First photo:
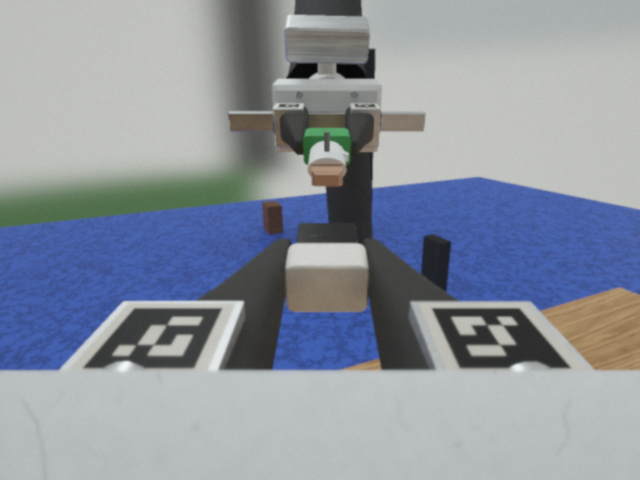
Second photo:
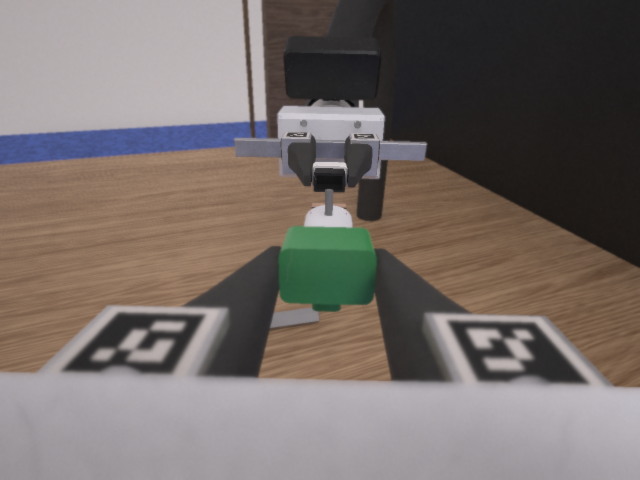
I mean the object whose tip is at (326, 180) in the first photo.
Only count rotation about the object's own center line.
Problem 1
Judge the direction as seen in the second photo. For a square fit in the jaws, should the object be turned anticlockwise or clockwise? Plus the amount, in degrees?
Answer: 0°
